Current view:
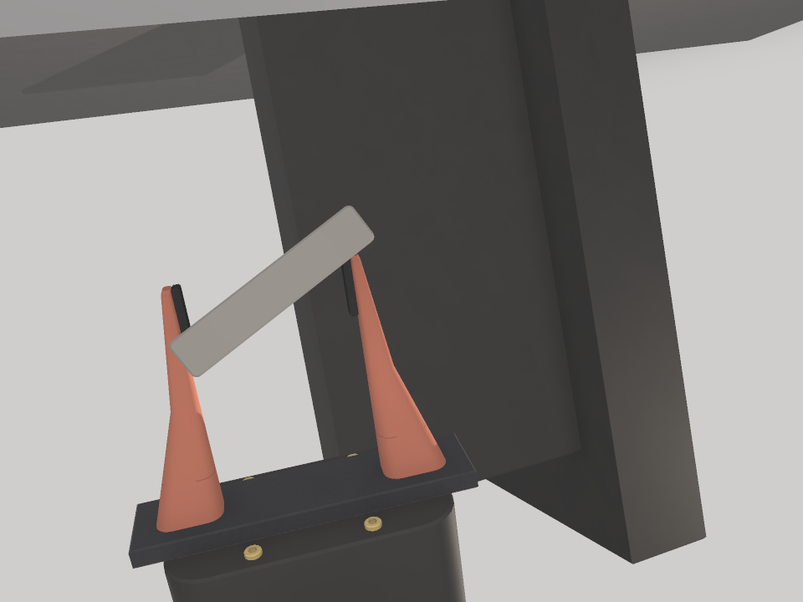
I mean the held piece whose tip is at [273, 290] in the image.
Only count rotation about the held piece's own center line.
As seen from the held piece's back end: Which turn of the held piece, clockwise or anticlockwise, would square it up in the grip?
anticlockwise
